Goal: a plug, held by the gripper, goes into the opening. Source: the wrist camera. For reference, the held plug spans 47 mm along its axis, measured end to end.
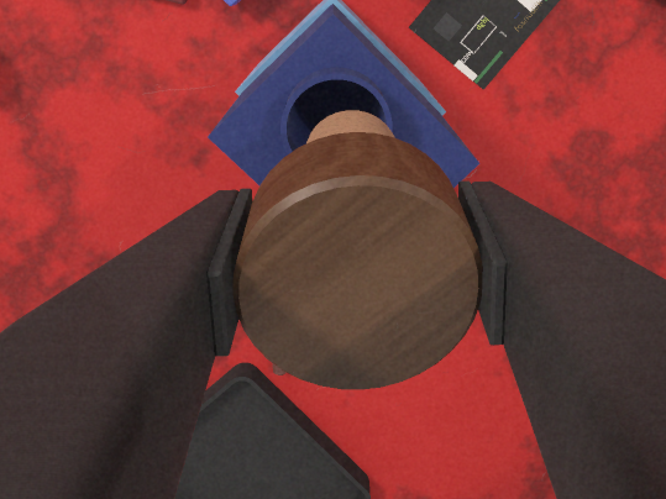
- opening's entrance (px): [336, 128]
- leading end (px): [351, 153]
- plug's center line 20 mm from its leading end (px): [354, 198]
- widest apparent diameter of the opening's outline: 100 px
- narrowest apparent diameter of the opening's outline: 97 px
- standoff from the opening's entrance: 26 mm
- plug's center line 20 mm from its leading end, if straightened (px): [355, 185]
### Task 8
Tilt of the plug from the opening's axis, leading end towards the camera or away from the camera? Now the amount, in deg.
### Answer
8° towards
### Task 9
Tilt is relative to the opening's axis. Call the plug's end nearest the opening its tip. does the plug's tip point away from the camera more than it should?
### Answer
no
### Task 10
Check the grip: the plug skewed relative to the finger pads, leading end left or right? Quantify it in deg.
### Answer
1° left
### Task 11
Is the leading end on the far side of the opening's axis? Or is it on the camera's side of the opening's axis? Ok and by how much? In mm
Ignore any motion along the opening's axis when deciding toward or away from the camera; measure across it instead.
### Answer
1 mm to the camera's side
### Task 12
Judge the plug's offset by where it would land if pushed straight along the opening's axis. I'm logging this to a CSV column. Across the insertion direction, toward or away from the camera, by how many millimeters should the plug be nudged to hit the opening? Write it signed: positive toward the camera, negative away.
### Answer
-1
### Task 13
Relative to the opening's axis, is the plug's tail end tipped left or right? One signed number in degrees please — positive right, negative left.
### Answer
-1
